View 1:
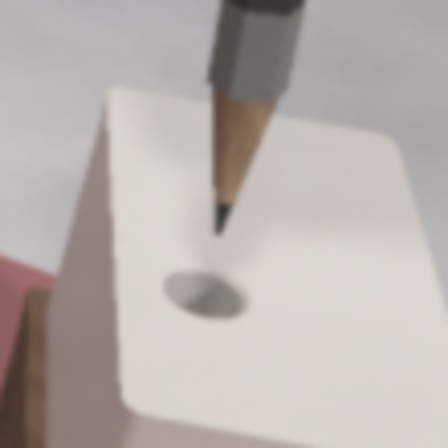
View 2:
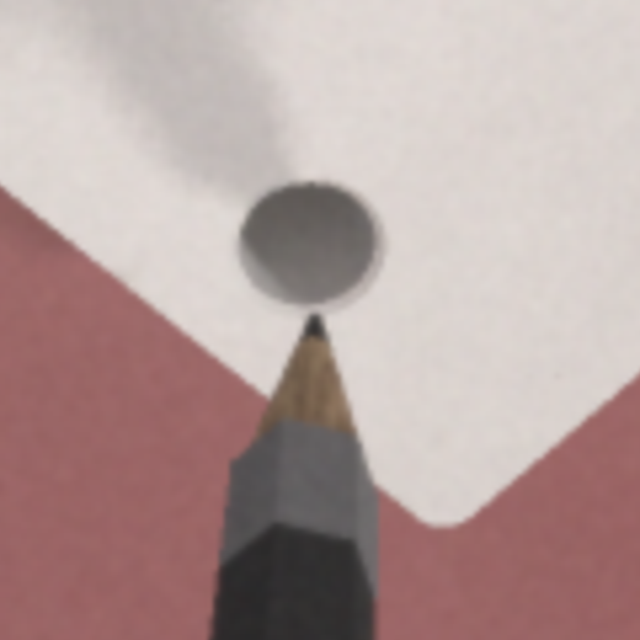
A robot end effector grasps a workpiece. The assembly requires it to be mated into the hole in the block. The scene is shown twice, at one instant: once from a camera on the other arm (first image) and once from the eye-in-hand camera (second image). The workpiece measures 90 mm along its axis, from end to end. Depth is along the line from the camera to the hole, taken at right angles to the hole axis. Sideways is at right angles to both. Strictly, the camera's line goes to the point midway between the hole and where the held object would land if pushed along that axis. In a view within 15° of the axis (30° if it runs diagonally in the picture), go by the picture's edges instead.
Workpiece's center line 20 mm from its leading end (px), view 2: [306, 453]
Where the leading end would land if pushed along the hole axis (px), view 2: [304, 259]
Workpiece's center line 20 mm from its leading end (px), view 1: [242, 109]
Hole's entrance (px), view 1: [203, 290]
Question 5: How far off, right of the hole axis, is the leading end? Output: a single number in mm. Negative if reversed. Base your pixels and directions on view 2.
-0.4
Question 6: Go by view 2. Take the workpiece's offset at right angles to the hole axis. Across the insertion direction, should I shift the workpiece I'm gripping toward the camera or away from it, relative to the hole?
I should shift it toward the camera.
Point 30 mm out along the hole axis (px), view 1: [262, 119]
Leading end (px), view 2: [315, 318]
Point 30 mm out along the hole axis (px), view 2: [343, 435]
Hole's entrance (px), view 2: [307, 249]
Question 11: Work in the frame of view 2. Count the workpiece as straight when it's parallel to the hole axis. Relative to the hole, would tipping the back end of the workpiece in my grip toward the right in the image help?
Yes
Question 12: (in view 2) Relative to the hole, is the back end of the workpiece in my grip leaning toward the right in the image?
No
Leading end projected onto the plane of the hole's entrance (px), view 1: [198, 291]
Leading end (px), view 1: [217, 233]
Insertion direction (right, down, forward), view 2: [0.00, -0.48, 0.88]
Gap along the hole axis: 10.5 mm
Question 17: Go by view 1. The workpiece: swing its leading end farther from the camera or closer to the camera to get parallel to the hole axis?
Farther
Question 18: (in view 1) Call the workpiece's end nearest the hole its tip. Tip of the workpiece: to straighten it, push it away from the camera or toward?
Away
